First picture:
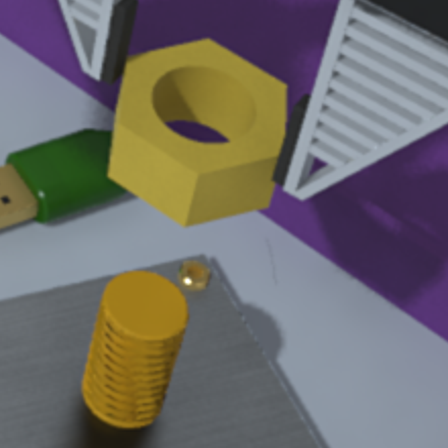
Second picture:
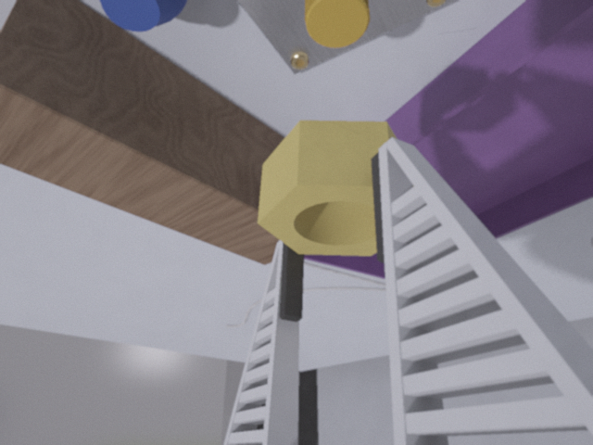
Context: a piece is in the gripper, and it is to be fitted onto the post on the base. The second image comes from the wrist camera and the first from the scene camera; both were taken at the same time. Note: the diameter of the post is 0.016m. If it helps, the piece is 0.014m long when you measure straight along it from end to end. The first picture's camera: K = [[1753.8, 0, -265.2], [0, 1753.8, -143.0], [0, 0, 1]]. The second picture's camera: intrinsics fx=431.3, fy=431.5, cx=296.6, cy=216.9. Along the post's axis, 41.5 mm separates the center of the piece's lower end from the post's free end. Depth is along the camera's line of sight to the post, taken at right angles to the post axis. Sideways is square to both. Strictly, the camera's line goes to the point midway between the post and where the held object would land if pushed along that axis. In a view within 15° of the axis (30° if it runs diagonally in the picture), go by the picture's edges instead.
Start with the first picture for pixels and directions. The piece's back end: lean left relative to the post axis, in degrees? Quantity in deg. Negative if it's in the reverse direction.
+1
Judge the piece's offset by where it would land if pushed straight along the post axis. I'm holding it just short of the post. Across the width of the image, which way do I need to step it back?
To the left.
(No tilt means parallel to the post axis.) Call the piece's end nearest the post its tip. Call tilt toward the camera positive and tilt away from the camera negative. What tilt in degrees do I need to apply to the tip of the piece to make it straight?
+2°
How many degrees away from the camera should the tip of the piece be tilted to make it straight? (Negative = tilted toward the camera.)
-2°
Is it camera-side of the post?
Yes.
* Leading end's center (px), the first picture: (189, 158)
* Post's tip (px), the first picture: (146, 303)
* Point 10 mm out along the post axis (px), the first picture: (155, 268)
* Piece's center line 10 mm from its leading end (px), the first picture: (199, 118)
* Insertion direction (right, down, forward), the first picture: [-0.02, 0.77, 0.63]
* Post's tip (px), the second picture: (337, 23)
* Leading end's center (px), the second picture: (338, 164)
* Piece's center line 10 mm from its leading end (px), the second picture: (338, 208)
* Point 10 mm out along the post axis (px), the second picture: (339, 51)
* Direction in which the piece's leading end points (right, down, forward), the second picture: [0.03, -0.87, 0.50]
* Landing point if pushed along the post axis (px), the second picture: (330, 25)
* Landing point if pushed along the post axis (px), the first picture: (148, 311)
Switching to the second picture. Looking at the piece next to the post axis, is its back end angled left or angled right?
Left
